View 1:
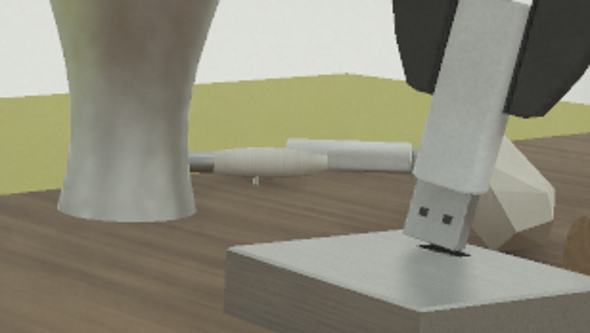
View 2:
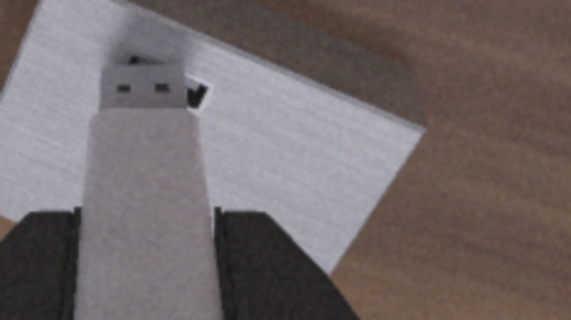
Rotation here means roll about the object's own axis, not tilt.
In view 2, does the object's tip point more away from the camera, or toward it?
away
